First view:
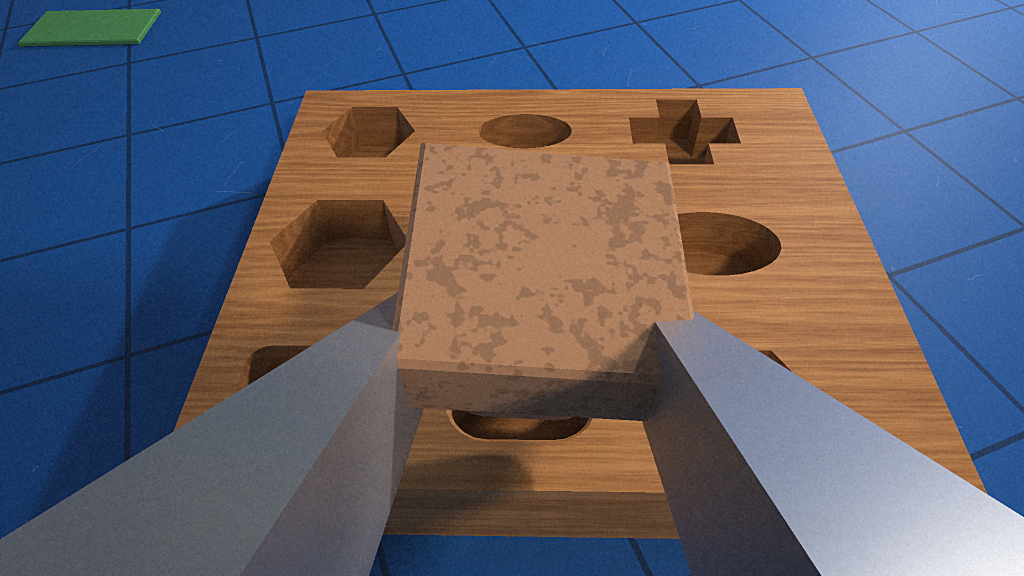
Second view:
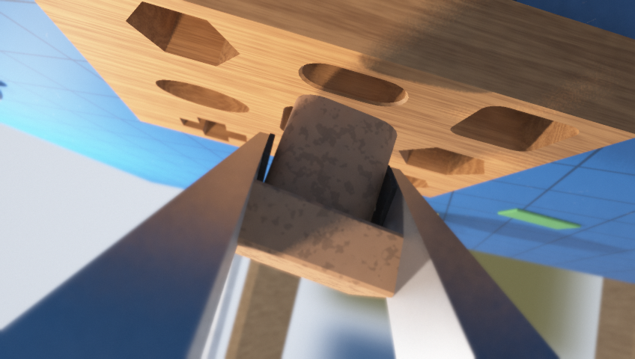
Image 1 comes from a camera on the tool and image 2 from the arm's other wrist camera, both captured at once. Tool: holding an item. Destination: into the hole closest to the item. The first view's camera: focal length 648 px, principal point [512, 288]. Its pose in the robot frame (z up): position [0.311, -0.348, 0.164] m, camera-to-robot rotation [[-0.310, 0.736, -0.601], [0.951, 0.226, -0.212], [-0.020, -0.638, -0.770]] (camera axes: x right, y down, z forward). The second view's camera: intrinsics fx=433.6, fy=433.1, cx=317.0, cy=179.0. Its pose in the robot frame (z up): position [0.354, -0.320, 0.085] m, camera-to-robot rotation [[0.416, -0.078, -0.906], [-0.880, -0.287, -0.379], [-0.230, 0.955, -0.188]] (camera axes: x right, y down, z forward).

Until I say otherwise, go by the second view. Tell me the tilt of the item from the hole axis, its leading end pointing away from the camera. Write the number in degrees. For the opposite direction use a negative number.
5.4
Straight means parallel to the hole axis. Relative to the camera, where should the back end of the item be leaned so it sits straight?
Away from the camera
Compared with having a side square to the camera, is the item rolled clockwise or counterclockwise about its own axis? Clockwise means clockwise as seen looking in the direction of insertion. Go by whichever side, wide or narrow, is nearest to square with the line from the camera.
Clockwise
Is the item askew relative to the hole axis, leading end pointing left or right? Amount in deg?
Right, 5.5°
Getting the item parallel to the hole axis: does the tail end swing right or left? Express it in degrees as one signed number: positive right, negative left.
5.5
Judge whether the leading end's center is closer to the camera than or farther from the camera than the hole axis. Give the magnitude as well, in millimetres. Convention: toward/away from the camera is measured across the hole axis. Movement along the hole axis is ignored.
Closer, 1.4 mm
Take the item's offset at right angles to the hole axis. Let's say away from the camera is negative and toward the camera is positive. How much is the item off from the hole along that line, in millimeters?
+1.4 mm
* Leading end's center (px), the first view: [519, 380]
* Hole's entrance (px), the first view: [520, 401]
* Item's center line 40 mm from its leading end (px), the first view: [542, 274]
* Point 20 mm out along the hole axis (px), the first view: [519, 354]
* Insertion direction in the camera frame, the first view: [0.02, 0.64, 0.77]
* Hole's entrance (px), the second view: [353, 86]
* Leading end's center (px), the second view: [346, 119]
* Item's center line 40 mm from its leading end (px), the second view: [302, 244]
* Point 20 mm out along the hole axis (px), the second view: [339, 146]
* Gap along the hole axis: 11.7 mm
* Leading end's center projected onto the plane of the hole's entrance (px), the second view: [354, 84]
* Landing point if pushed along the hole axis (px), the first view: [520, 407]
